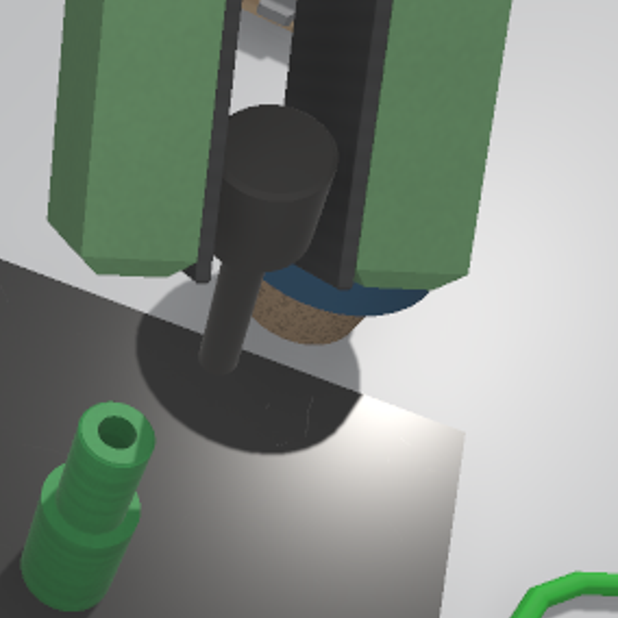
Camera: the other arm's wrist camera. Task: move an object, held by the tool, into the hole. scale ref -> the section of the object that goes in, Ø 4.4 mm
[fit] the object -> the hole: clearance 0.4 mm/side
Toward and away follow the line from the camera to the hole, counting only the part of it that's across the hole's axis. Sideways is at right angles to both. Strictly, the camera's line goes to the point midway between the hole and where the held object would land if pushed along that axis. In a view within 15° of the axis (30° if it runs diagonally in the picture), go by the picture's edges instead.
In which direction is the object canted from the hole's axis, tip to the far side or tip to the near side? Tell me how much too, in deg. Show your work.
Tip at (218, 358)
30 mm back along its center line: (259, 207)
If it were straight, that would be at (302, 171)
The difference has a component of 42.9 px to the near side
At about 6.94 px/mm, that's 42.9 / 6.94 = 6.2 mm
Its rear end leans asin(6.2 / 30) = 12° that way, so its tip points to the far side
Answer: Far side, 12°

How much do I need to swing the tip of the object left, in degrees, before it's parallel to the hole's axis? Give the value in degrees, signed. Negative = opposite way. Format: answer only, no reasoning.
5
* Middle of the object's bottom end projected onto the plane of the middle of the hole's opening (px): (175, 452)
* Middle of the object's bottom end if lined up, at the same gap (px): (153, 337)
